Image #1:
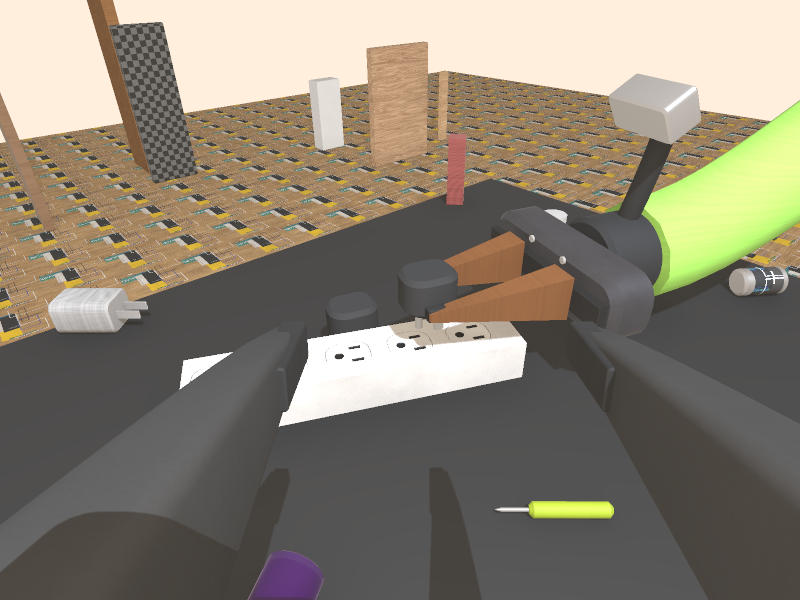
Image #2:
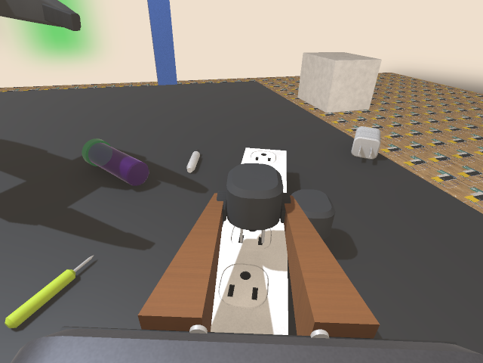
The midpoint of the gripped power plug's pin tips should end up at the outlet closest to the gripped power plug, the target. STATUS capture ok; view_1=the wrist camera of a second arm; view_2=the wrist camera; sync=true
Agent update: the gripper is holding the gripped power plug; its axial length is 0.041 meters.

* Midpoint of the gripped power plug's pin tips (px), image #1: x=427, y=325
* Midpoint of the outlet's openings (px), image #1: x=409, y=343
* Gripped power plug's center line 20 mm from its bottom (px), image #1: x=427, y=299
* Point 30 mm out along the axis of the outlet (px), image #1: x=409, y=304
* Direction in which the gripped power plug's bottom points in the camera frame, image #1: [0.02, 0.84, 0.54]
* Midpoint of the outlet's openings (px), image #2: x=251, y=234
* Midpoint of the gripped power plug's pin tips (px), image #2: x=251, y=233
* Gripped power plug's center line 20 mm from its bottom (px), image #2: x=253, y=207
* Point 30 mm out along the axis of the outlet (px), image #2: x=253, y=197
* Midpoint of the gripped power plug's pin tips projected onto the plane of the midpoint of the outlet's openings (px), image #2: x=251, y=247
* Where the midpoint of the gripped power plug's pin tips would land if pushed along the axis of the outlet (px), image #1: x=426, y=339
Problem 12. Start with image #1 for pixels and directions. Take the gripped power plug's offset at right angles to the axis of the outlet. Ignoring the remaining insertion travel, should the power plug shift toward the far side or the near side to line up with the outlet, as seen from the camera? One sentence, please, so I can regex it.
It should shift toward the near side.
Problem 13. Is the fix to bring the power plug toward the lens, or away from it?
Toward the lens, 4.5 mm.
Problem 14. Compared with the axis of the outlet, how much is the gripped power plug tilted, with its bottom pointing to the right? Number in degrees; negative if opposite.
0.0
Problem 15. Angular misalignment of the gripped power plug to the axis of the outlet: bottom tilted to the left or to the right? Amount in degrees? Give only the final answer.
0.0 degrees
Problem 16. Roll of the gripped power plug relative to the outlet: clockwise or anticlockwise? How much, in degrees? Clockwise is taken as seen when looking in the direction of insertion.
6.0 degrees anticlockwise
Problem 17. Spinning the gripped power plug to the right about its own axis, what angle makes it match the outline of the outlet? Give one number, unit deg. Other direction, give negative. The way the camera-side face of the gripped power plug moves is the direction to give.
-6.0
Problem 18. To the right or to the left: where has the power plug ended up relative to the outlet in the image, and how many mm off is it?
To the right, 11.2 mm
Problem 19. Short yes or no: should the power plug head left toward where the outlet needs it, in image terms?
Yes
